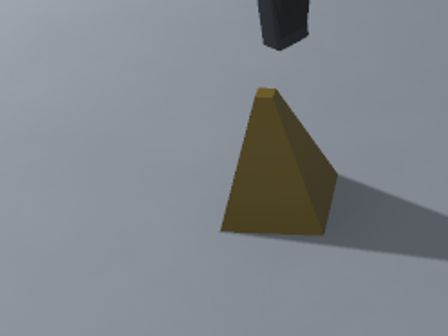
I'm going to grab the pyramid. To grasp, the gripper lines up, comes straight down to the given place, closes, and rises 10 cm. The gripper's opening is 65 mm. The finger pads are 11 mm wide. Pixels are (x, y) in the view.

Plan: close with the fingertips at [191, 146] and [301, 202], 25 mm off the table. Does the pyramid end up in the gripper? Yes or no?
No
